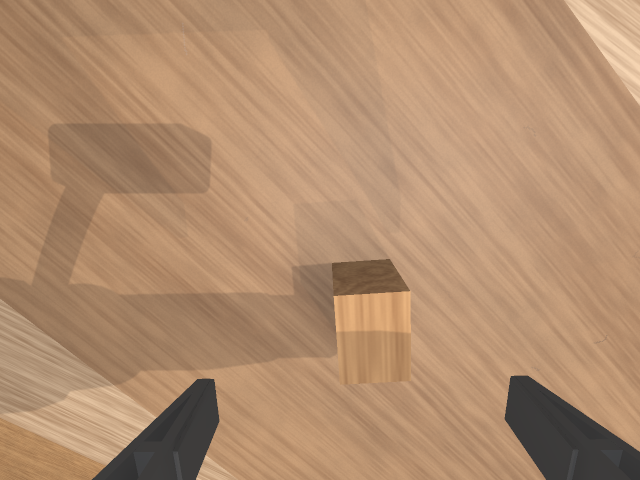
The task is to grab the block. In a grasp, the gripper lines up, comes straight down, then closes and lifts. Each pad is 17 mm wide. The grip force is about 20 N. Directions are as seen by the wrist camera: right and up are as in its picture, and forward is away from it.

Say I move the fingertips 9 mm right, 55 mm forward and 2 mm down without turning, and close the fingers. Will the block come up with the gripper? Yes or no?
Yes

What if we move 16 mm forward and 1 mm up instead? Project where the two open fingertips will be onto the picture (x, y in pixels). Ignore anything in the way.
(230, 376) and (482, 374)

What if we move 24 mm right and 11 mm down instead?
(290, 433) and (581, 431)
